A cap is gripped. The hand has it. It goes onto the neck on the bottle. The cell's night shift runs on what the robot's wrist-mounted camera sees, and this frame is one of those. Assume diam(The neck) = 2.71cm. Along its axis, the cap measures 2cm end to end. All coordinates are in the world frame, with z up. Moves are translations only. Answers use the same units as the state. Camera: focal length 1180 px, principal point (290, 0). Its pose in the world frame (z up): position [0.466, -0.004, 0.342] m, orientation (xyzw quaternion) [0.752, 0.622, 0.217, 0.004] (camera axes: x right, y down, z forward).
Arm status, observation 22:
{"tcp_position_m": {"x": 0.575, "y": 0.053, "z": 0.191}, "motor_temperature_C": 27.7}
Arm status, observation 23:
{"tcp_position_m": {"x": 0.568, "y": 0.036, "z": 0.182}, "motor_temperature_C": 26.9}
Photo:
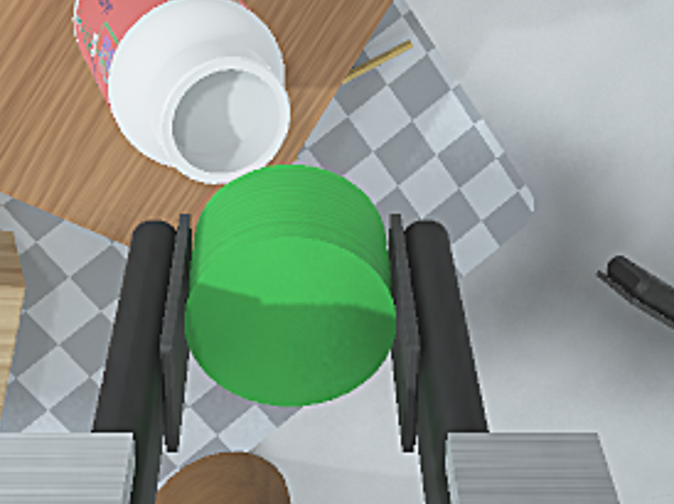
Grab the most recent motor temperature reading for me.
26.9 C

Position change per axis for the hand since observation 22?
{"x": -0.007, "y": -0.017, "z": -0.009}
